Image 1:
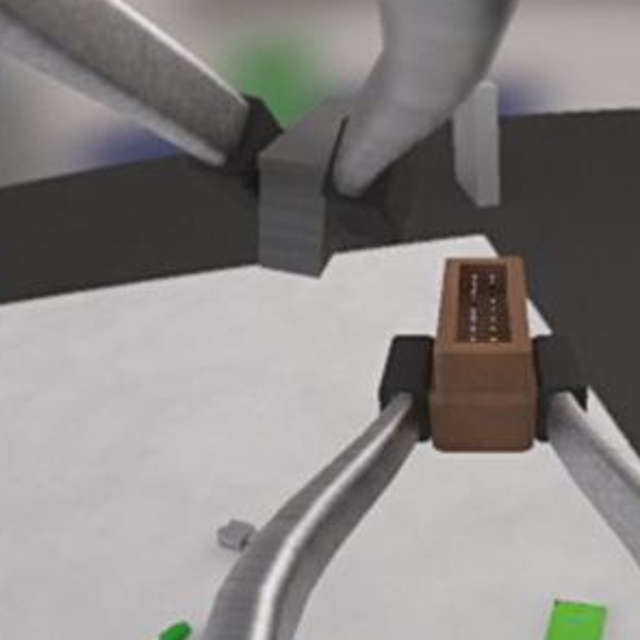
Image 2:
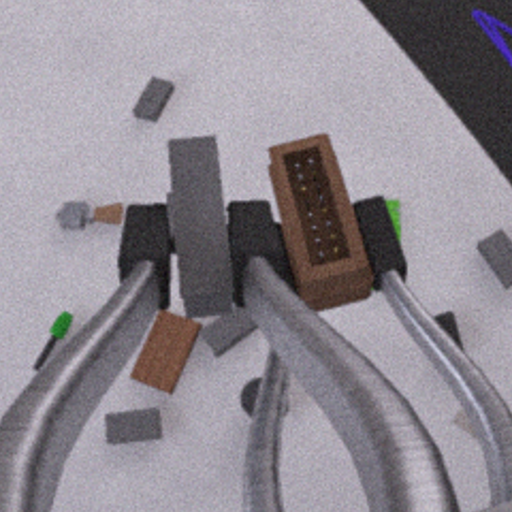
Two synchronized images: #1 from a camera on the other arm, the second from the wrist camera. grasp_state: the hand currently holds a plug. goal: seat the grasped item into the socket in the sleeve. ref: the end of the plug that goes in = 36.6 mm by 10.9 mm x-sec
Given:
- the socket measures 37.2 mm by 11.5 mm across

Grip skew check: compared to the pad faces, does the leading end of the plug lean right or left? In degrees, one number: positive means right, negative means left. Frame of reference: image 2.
2
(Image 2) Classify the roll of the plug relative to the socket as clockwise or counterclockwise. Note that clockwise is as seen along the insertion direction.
clockwise
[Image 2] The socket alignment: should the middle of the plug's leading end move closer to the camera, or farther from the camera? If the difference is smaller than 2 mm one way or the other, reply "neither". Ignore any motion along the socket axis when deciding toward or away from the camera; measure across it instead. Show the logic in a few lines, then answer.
Image 2: leading end at (202, 246), socket at (315, 203)
Image 1: leading end at (319, 228), socket at (483, 298)
Let g be the gap along the axis, d the offset away from image 2's camera, and s the offset to the right in image 2
s ≈ -31.8 mm
In image 2 it looks -6.3 mm out along the axis: 0.45 g + 0.88 d + 0.16 s = -6.3
In image 1 it looks 13.2 mm out along the axis: 0.89 g + 0.46 d + 0.03 s = 13.2
Solving: g = 22.6 mm, d = -12.9 mm
So: farther
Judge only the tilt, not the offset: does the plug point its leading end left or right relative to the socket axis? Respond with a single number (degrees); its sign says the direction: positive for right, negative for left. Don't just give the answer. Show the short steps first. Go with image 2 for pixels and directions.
Leading end at (202, 246)
20 mm back along its center line: (199, 212)
If it were straight, that would be at (183, 210)
The difference has a component of 14.4 px right
At about 4.52 px/mm, that's 14.4 / 4.52 = 3.2 mm
Its tail end leans asin(3.2 / 20) = 9° that way, so its leading end points left
So: -9
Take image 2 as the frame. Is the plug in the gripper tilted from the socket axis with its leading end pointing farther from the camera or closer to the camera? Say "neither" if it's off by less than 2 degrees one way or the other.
farther
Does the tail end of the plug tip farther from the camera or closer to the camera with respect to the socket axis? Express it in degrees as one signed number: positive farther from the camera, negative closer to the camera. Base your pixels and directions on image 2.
-4
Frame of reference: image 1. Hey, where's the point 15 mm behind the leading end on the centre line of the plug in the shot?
(325, 154)
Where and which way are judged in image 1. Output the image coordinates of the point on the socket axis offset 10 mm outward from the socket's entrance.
(483, 257)
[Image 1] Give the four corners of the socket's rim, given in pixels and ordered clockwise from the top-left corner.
(459, 263), (506, 263), (512, 342), (453, 342)
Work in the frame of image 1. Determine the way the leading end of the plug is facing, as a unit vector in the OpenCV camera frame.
[-0.16, 0.85, 0.51]
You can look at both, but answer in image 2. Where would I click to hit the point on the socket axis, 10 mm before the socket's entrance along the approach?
(313, 186)
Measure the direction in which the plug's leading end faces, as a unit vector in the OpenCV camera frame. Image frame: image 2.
[0.03, 0.47, 0.88]
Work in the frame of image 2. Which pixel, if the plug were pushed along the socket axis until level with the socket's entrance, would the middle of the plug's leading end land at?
(220, 278)
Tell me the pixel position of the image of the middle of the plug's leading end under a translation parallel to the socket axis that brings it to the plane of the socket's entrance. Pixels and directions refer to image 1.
(331, 333)
